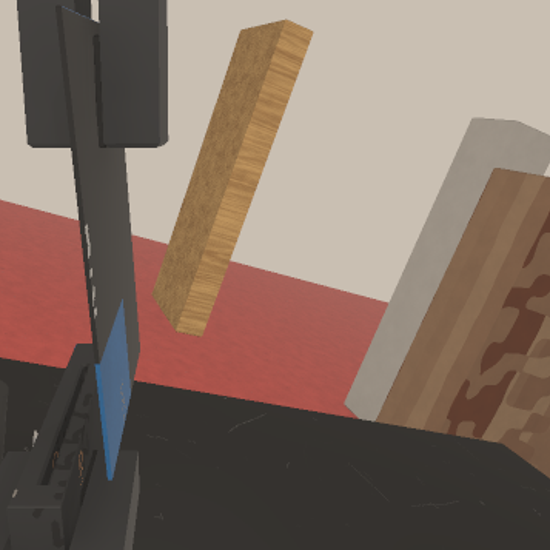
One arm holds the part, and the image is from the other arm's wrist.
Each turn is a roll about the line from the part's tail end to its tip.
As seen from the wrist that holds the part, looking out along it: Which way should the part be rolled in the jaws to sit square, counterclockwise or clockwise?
Clockwise
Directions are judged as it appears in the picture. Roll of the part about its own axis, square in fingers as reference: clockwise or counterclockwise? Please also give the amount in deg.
Counterclockwise, 5°
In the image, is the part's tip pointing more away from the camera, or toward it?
Away
